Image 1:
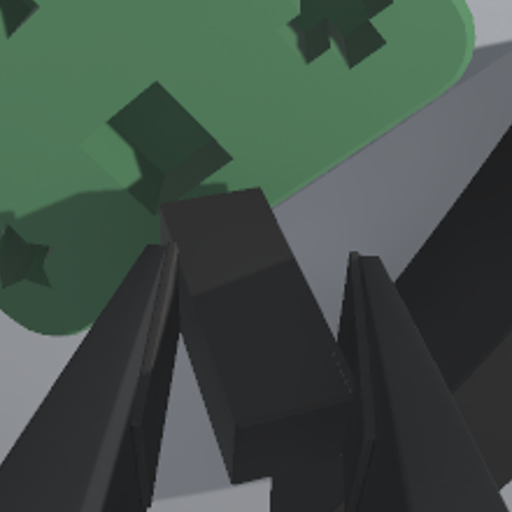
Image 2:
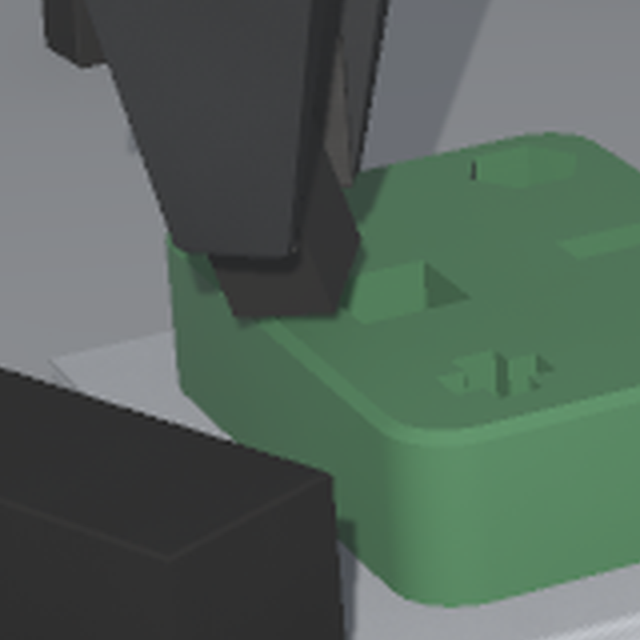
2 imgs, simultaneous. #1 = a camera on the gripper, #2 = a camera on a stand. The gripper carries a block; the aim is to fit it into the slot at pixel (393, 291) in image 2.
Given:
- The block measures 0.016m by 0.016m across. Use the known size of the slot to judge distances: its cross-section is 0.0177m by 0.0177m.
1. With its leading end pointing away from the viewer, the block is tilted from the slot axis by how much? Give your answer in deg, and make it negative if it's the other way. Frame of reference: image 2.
+17

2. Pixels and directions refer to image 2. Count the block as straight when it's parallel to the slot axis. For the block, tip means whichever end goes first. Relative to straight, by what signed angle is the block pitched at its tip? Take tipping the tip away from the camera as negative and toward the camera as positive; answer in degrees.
-17°

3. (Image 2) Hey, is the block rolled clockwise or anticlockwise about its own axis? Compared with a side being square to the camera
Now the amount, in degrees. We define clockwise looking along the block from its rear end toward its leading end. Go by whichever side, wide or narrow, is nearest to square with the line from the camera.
30 degrees clockwise

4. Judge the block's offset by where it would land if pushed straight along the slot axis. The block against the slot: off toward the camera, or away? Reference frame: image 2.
toward the camera

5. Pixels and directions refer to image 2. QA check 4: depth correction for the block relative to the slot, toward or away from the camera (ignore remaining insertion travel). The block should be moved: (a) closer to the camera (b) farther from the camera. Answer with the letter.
b

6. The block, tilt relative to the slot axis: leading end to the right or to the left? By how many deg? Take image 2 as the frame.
14 degrees right

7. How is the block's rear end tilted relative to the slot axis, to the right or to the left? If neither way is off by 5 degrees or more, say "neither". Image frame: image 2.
Left
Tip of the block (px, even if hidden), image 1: (208, 230)
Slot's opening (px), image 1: (155, 151)
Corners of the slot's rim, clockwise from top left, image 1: (78, 145), (156, 80), (234, 158), (154, 216)
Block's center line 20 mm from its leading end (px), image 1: (246, 323)
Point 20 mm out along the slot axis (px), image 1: (133, 225)
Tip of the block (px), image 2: (299, 281)
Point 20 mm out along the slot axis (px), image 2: (384, 166)
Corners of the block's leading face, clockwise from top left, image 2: (266, 249), (358, 244), (333, 313), (240, 318)
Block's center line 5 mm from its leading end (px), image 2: (289, 256)
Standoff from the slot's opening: 5 mm
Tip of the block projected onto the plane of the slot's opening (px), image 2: (301, 310)
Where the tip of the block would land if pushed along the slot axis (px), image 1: (211, 213)
